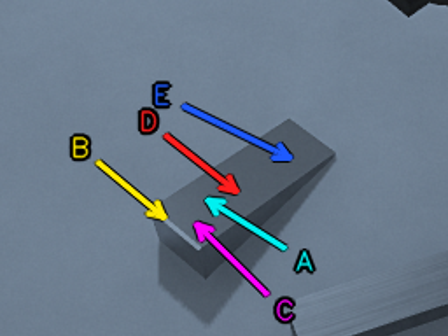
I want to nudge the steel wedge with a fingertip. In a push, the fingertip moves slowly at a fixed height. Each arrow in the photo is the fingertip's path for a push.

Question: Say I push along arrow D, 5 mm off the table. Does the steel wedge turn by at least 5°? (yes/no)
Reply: yes
